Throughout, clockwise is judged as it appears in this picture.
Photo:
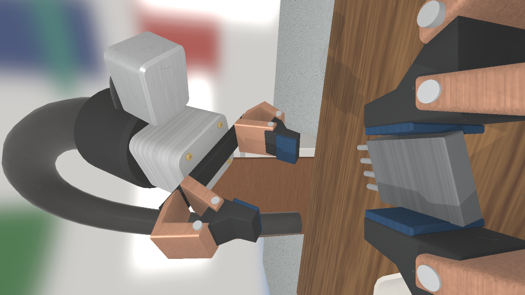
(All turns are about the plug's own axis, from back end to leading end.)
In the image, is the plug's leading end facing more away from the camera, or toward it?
away

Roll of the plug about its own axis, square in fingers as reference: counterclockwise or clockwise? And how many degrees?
counterclockwise, 15.6 deg
